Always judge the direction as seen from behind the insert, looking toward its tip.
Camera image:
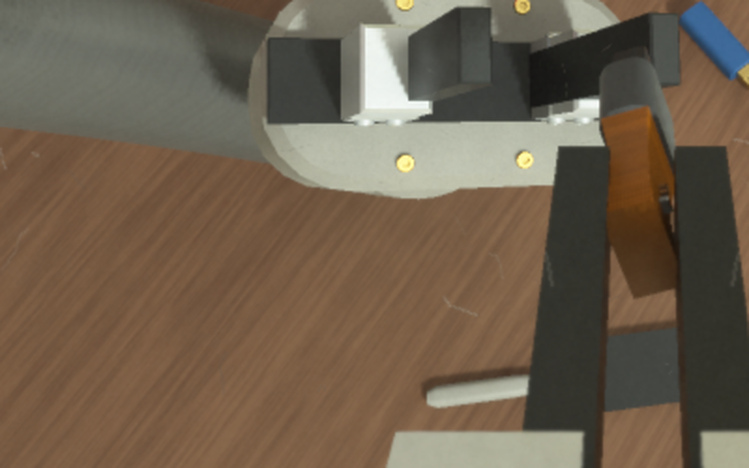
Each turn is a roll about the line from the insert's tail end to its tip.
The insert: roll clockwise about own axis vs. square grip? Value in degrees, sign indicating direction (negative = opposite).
-17
